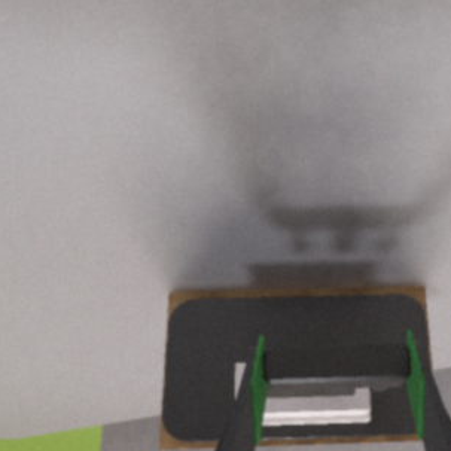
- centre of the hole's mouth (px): (302, 386)
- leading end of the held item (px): (334, 382)
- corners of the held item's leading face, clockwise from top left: (284, 373), (382, 370), (383, 391), (284, 394)
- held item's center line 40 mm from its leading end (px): (337, 363)
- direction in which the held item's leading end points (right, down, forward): [-0.02, 0.36, 0.93]
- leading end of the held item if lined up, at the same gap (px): (301, 382)
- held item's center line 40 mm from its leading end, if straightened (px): (338, 364)
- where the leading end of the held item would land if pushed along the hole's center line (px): (333, 386)
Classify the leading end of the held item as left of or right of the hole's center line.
right
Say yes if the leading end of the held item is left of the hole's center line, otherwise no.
no
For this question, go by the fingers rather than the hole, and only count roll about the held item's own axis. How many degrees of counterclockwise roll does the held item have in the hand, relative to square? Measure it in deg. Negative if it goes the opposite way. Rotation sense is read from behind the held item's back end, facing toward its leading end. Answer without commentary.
0
